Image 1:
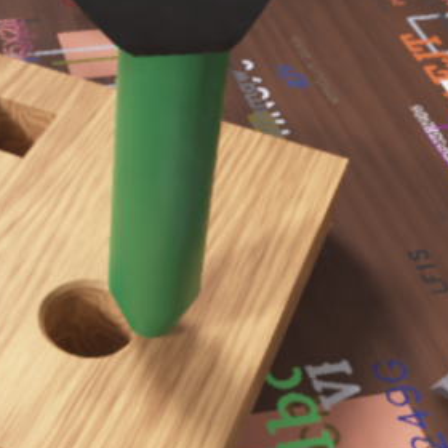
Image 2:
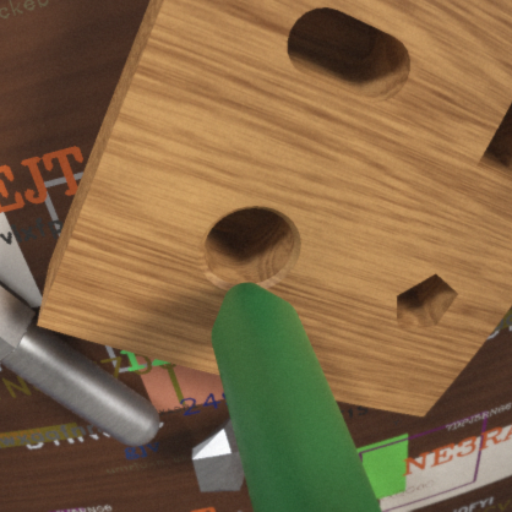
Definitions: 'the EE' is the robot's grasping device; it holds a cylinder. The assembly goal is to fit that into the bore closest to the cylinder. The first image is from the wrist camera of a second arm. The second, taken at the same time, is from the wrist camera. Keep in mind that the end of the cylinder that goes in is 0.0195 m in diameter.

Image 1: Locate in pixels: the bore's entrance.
(90, 317)
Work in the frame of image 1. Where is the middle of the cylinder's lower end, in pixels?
(150, 321)
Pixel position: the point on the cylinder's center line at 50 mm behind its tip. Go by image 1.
(167, 131)
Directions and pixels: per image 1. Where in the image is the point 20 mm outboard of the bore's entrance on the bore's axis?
(94, 253)
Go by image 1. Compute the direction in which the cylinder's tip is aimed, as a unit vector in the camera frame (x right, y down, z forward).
[-0.01, 0.76, 0.65]
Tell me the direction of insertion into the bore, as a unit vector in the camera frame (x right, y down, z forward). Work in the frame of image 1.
[-0.02, 0.72, 0.69]
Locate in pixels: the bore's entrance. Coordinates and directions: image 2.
(250, 251)
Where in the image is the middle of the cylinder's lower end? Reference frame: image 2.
(244, 299)
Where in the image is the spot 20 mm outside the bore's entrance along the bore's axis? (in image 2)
(266, 308)
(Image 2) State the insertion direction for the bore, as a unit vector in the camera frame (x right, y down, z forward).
[0.00, -0.43, 0.90]
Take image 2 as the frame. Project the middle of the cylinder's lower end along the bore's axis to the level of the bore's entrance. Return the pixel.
(243, 298)
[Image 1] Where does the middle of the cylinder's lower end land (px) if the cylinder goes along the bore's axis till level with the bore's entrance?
(150, 323)
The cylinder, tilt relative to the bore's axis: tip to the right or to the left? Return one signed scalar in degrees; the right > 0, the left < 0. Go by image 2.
-4
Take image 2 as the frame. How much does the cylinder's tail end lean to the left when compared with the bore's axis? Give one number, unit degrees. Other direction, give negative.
-4
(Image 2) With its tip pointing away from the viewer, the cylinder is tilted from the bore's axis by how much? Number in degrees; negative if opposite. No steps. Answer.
0
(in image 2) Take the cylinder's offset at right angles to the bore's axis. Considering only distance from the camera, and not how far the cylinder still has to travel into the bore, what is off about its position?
It is too far from the camera
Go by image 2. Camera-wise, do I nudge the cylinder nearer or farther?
nearer
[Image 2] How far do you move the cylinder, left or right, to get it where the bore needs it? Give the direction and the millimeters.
4.0 mm right
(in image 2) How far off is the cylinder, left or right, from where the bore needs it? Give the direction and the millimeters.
4.0 mm left
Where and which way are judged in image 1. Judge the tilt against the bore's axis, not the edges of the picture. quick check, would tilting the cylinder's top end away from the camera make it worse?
yes
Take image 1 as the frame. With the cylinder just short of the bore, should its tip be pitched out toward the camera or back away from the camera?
Back away from the camera
